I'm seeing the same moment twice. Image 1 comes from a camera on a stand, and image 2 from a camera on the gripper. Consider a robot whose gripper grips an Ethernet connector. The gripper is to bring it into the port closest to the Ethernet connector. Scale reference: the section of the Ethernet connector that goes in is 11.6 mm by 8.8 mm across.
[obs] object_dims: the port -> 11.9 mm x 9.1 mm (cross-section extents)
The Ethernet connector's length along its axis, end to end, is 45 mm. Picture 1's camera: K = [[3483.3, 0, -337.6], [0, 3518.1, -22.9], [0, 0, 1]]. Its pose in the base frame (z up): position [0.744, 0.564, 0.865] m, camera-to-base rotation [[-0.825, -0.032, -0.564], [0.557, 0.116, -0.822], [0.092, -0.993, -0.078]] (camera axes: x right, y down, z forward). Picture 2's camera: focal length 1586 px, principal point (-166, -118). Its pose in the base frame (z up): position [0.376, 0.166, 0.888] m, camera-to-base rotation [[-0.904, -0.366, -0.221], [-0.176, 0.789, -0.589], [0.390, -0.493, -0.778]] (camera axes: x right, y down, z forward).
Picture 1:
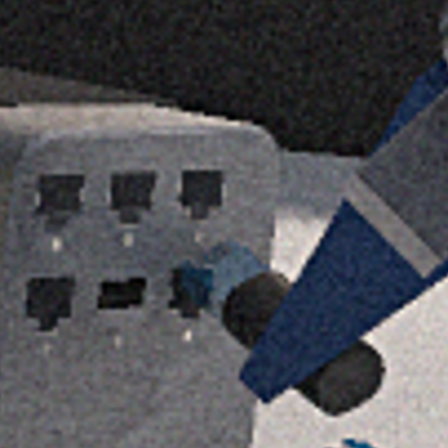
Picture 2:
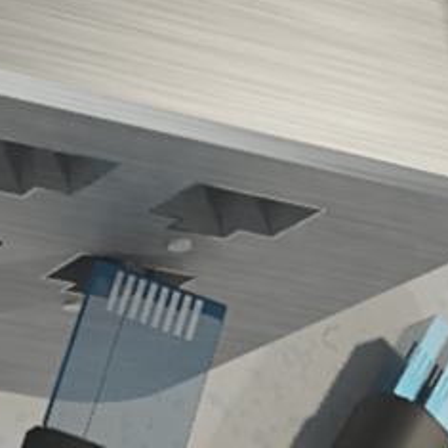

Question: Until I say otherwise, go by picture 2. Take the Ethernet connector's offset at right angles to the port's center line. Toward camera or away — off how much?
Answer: 3 mm toward the camera.
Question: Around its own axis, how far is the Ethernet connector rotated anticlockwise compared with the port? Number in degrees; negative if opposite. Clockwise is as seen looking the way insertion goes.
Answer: +30
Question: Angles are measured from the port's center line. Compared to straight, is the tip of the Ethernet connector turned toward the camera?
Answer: Yes
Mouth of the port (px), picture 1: (191, 288)
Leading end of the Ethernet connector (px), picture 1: (208, 265)
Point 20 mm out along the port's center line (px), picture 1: (279, 309)
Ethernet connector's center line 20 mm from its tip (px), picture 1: (269, 315)
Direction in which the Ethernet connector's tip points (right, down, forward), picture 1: [-0.41, -0.37, 0.83]
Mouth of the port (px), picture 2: (120, 276)
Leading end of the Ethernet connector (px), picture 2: (160, 289)
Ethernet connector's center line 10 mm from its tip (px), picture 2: (125, 400)
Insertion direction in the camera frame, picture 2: [0.04, -0.83, 0.55]
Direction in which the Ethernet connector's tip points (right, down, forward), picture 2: [0.38, -0.84, 0.38]
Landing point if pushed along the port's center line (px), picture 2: (158, 263)
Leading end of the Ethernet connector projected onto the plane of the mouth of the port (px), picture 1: (197, 262)
